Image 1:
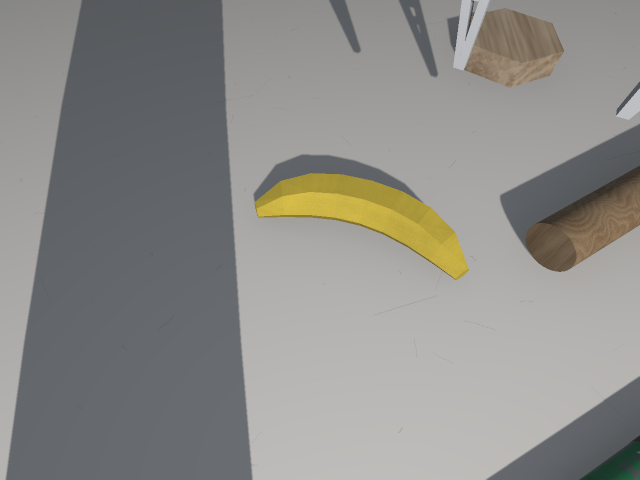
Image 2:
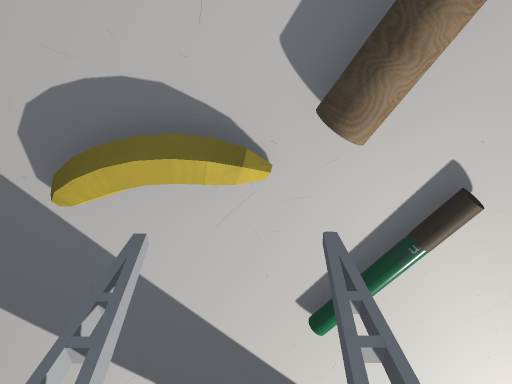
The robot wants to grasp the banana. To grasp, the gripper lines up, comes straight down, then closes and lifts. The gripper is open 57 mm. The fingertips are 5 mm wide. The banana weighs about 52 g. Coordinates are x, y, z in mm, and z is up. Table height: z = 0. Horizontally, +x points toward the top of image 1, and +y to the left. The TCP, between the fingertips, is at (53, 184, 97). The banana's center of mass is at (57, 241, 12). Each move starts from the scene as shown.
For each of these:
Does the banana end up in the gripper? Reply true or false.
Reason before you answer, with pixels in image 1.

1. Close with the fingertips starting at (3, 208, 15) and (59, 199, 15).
Open fingertips: (437, 293) and (435, 204)
Their height above the table: 15 mm
Way in: clear.
The fingers overlap it by 8 mm from their tips.
They meet a corner or a slope.
That's too steep for friction to hold.
Answer: false

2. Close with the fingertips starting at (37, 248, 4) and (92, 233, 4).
Open fingertips: (352, 246) and (370, 174)
Their height above the table: 4 mm
Way in: clear.
The fingers overlap it by 21 mm from their tips.
Width at the pads: 29 mm
Once gripped, the pads press on it head-on.
Weight: about 52 g
Center of mass: (363, 211), 2 mm horizontally from the middle of where it's gripped
The pads can hold that.
Answer: true
